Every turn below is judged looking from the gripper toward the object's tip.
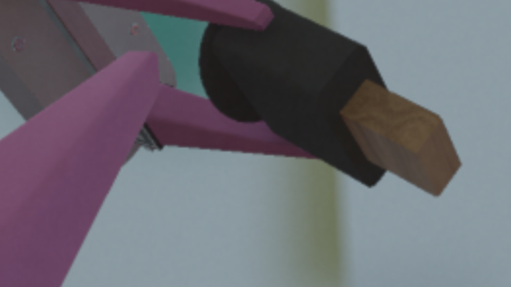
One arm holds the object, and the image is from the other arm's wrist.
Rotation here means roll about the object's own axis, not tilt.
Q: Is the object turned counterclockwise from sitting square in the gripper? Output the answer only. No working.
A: no
